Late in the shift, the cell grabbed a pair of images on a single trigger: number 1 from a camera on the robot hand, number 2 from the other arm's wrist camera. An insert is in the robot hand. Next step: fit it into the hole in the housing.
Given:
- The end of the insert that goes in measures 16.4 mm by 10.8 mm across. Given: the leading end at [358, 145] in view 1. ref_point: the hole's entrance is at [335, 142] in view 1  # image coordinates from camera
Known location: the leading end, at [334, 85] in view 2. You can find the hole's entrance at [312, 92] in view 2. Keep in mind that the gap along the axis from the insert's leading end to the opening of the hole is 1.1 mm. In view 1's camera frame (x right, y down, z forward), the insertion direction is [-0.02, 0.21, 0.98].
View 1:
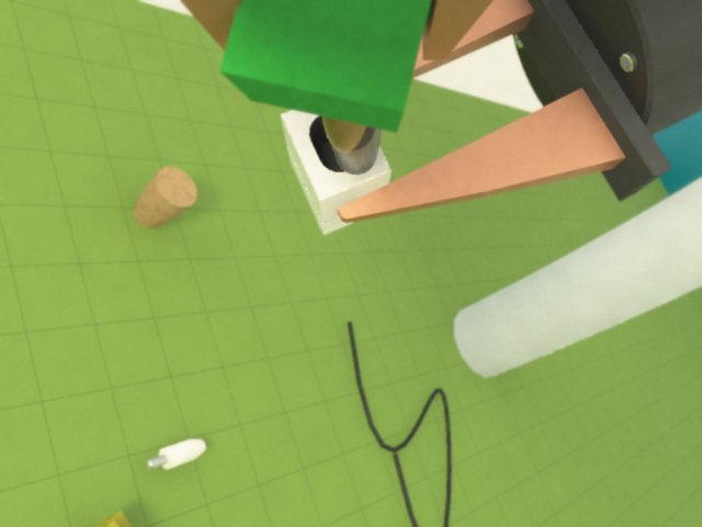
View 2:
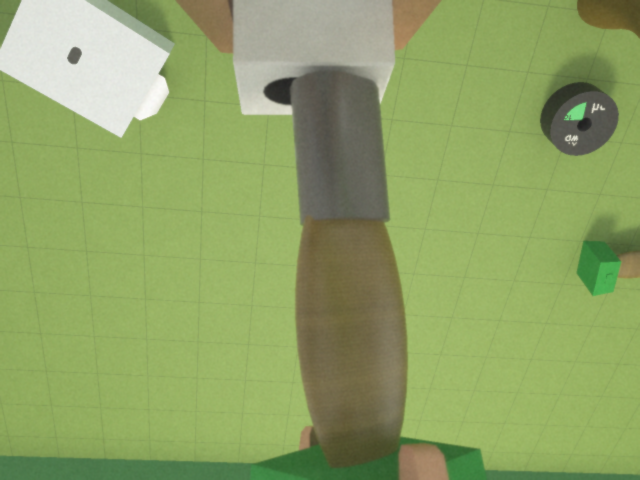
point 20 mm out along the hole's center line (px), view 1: [334, 109]
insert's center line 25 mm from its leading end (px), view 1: [353, 113]
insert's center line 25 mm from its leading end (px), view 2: [346, 232]
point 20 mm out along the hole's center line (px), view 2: [314, 201]
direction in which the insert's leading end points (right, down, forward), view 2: [-0.08, -0.99, 0.10]
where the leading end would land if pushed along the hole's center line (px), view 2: [334, 79]
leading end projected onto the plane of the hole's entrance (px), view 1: [358, 146]
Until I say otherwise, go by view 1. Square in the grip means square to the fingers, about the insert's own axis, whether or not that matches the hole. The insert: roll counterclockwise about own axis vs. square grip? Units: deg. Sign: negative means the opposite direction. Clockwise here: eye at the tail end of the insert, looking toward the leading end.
-15
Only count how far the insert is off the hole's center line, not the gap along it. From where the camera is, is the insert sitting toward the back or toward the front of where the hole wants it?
front
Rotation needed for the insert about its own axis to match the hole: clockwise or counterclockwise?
counterclockwise
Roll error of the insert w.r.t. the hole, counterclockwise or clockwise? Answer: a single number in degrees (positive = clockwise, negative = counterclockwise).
38
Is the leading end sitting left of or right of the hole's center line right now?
right
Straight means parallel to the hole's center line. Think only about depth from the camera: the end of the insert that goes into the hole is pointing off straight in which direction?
Away from the camera
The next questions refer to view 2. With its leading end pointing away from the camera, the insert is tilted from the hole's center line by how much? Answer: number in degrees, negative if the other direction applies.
-6
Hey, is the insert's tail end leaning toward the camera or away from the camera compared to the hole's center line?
away
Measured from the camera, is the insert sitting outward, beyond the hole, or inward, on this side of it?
Inward
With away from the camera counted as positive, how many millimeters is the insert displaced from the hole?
-4.8 mm
